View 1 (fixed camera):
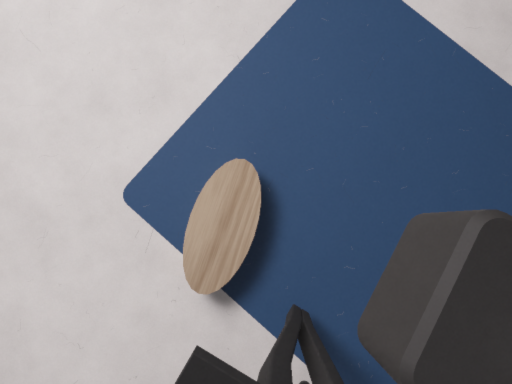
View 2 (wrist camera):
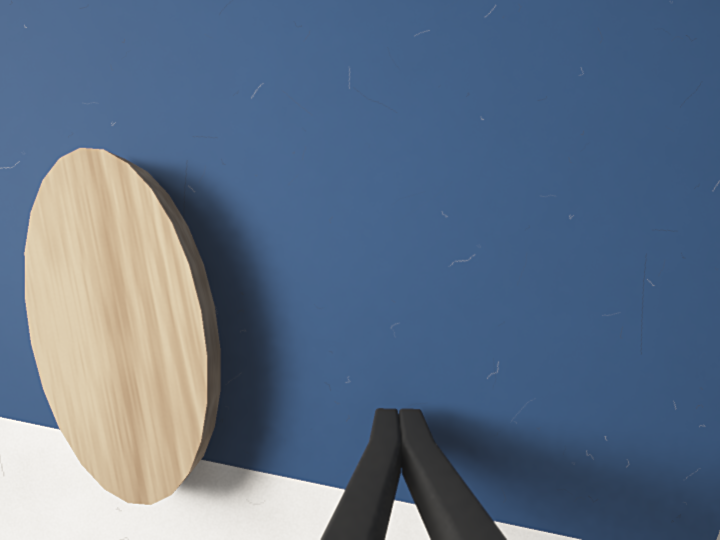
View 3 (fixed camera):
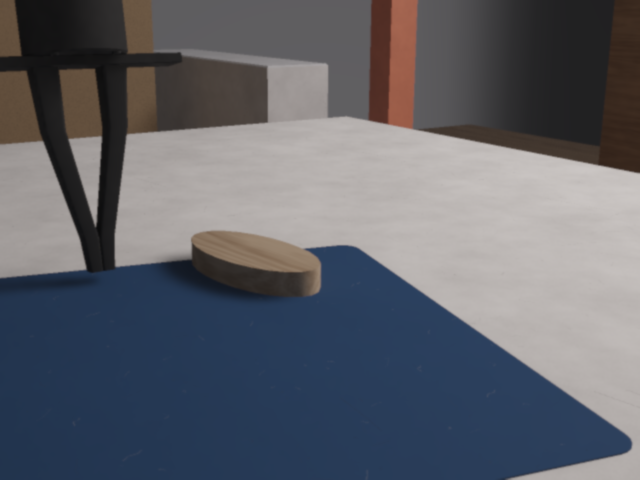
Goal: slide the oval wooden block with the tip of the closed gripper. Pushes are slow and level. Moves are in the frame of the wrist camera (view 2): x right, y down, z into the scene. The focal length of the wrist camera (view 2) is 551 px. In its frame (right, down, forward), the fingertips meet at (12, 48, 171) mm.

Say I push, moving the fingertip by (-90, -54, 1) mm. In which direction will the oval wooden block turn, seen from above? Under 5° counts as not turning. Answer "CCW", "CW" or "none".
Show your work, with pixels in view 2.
The push goes from (398, 425) to (111, 253).
In view 2, it goes mostly left.
The center of mass is at (126, 324).
The push's line passes above the center of mass.
Pushing left, above the center of mass, turns it counterclockwise.
Answer: CCW

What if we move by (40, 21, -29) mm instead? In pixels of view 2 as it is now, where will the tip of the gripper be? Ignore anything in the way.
(559, 538)

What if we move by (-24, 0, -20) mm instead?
(315, 446)

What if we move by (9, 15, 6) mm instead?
(423, 466)

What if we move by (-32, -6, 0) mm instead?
(296, 406)
